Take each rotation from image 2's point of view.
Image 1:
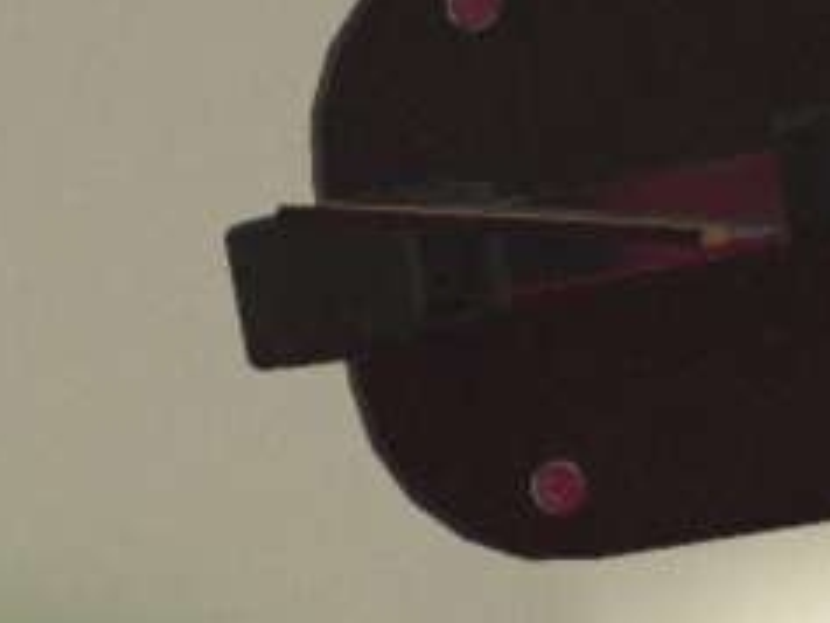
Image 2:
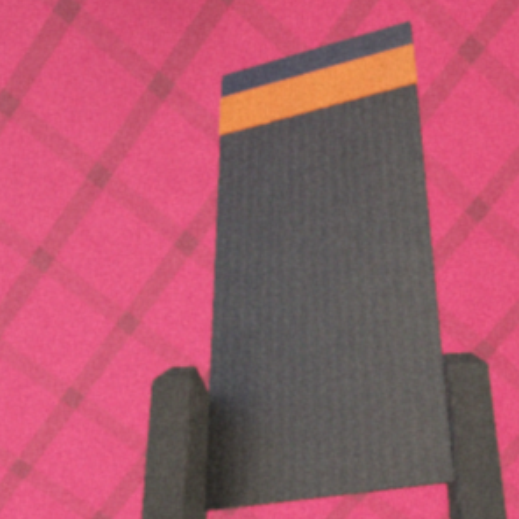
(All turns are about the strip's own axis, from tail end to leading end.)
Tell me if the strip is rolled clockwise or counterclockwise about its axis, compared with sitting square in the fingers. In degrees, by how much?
Counterclockwise, 14°
